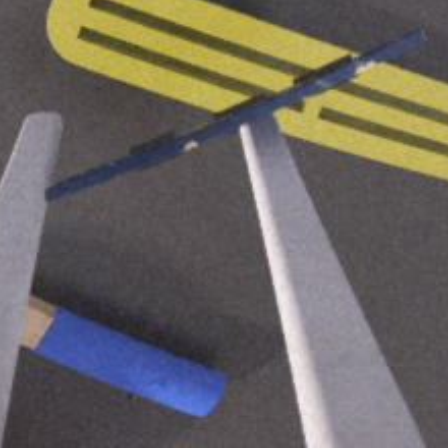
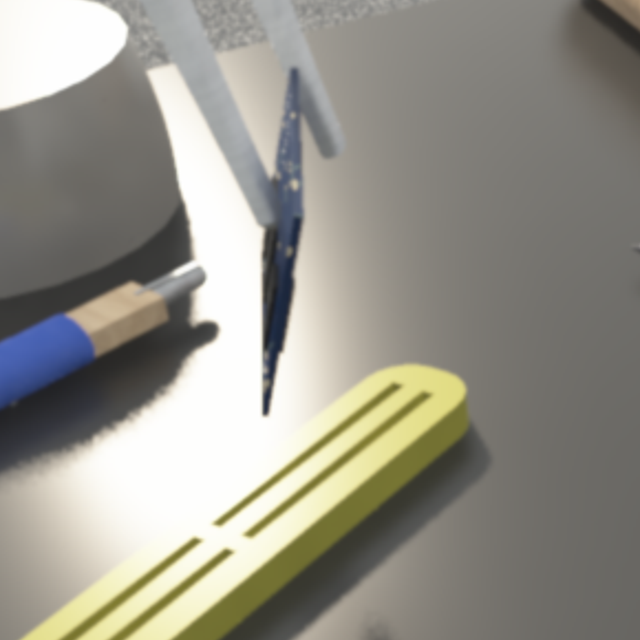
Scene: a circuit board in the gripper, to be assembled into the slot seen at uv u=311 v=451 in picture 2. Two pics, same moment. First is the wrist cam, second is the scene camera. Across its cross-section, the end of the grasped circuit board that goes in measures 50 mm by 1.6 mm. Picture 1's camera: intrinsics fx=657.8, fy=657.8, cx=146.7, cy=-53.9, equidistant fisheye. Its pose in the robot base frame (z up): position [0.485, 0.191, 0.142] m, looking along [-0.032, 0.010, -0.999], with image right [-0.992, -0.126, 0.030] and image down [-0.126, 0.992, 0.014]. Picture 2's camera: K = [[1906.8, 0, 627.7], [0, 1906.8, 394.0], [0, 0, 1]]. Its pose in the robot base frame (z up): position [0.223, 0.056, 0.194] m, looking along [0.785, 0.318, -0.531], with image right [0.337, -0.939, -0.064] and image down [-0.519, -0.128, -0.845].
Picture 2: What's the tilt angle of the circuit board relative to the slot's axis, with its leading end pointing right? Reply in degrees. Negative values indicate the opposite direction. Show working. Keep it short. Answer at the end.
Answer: Leading end at [264, 332]
30 mm back along its center line: [289, 183]
If it were straight, that would be at [234, 175]
The difference has a component of 52.3 px right
At about 6.16 px/mm, that's 52.3 / 6.16 = 8.5 mm
Its back end leans asin(8.5 / 30) = 16° that way, so its leading end points left
Answer: -16

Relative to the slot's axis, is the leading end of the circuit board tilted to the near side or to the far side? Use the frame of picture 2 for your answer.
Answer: far side

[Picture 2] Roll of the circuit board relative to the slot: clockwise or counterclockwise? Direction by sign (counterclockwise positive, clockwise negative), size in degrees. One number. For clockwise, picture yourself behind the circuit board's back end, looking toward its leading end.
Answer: 41

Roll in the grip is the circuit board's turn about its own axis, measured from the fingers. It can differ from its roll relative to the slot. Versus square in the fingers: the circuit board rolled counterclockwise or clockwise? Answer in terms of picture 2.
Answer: counterclockwise

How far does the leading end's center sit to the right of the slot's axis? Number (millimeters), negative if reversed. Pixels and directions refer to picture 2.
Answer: -4.2

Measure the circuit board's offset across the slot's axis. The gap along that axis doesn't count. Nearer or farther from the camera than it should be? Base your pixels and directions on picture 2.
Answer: farther

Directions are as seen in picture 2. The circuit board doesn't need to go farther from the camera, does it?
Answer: No, it doesn't.

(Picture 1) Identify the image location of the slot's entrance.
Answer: [194, 71]

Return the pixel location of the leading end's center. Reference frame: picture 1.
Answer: [212, 124]

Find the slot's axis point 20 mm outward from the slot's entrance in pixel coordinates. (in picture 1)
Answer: [206, 94]

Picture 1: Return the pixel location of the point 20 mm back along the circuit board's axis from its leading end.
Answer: [226, 121]

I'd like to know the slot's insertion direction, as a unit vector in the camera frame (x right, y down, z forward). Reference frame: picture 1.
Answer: [-0.03, -0.01, 1.00]

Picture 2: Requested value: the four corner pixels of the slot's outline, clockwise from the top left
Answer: [208, 524], [392, 381], [405, 385], [220, 528]

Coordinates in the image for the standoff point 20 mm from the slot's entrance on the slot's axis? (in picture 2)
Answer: [293, 356]

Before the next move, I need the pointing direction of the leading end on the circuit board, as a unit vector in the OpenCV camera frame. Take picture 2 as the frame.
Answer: [-0.24, 0.80, 0.55]

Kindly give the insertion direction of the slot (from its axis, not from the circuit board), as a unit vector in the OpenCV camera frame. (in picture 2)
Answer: [0.06, 0.84, 0.53]

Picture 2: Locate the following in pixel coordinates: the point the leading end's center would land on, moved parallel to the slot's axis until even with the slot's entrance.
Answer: [287, 451]

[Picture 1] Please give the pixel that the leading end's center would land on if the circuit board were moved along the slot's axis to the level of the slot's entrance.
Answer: [197, 92]
